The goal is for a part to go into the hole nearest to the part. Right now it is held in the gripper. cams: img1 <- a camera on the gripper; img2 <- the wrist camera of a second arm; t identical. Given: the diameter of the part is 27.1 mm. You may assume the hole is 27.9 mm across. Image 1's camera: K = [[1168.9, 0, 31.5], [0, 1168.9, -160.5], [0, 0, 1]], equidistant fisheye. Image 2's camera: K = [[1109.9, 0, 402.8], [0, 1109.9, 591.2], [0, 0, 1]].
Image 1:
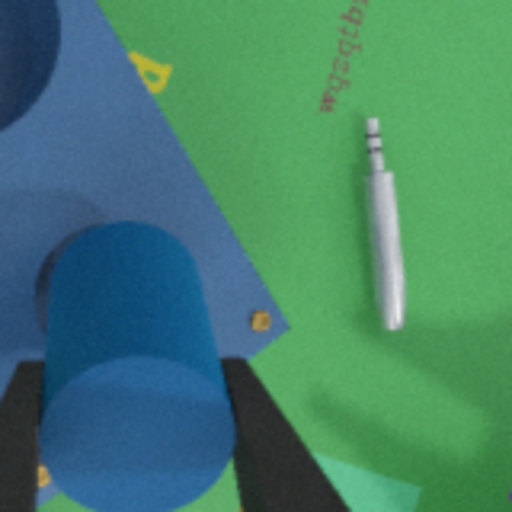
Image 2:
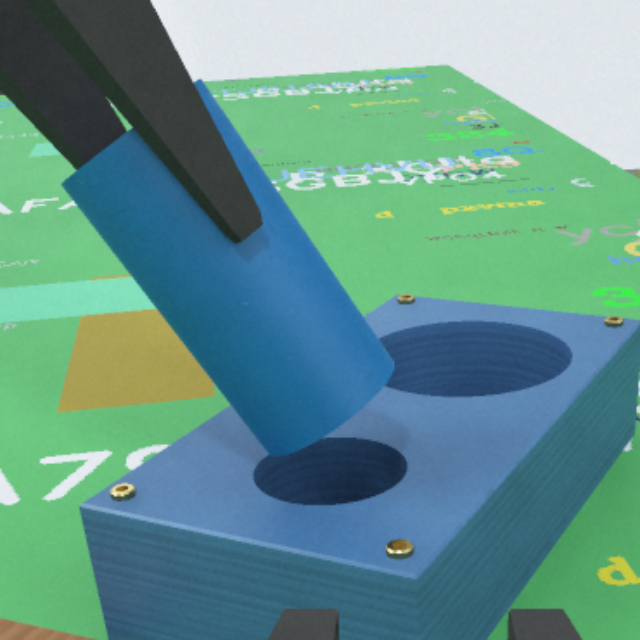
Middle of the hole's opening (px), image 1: (104,296)
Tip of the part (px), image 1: (125,289)
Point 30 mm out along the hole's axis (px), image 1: (167,294)
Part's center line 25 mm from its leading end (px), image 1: (130,350)
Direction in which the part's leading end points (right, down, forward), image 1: [0.04, -0.03, 1.00]
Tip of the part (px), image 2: (330,406)
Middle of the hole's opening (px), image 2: (330,469)
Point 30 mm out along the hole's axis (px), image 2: (316,305)
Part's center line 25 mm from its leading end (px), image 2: (243,286)
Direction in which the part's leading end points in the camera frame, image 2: [0.55, 0.73, 0.42]
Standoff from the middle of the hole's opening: 12 mm
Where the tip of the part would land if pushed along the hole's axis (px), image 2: (335,467)
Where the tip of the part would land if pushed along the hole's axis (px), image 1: (103,290)
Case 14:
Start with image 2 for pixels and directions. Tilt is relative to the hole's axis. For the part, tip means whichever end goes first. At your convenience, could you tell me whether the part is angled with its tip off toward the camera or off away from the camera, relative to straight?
Toward
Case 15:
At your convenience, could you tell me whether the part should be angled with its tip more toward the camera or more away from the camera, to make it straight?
Away
